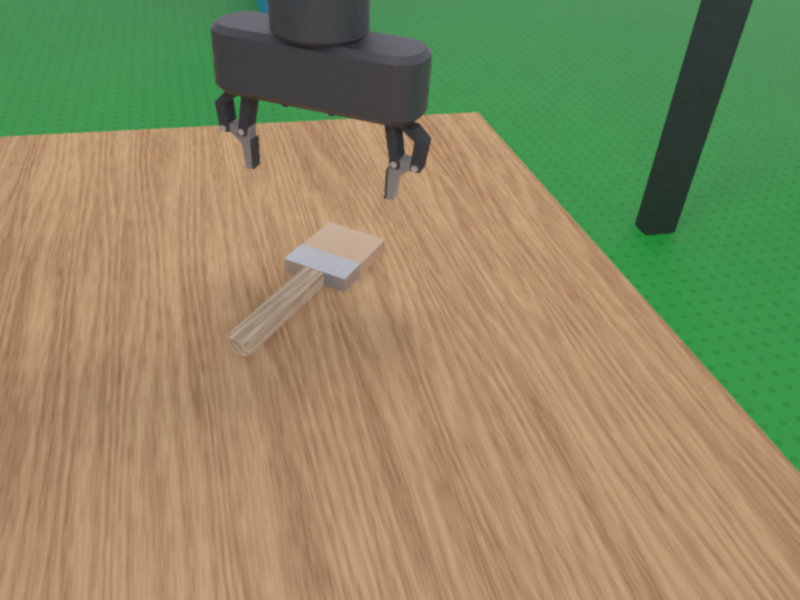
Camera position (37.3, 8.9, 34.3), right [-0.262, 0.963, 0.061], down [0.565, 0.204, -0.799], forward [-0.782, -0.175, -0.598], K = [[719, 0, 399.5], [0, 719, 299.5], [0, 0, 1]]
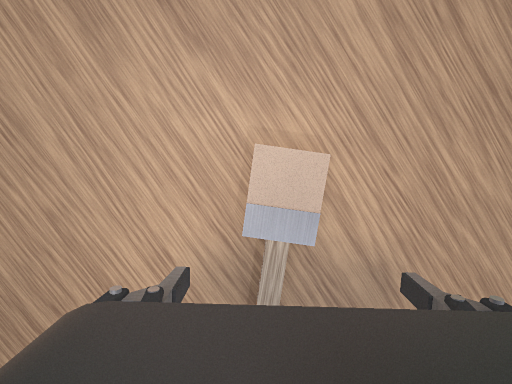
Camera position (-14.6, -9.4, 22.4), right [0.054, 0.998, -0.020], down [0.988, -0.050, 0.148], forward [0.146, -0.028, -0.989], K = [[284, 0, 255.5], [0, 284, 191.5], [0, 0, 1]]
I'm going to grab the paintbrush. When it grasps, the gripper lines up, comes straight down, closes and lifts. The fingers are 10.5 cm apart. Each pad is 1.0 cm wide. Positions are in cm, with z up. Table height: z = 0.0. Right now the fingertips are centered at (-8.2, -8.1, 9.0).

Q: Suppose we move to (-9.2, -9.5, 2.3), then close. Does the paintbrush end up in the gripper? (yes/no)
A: no

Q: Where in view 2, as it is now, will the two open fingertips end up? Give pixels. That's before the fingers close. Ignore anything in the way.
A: (191, 223) and (336, 226)

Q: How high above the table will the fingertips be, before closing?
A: 2.3 cm

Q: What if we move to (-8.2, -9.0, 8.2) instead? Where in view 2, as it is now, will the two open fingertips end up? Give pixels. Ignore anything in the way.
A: (175, 270) and (375, 275)

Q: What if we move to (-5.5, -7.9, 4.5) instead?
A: (213, 283) and (370, 287)

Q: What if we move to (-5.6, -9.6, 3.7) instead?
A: (190, 278) and (340, 282)
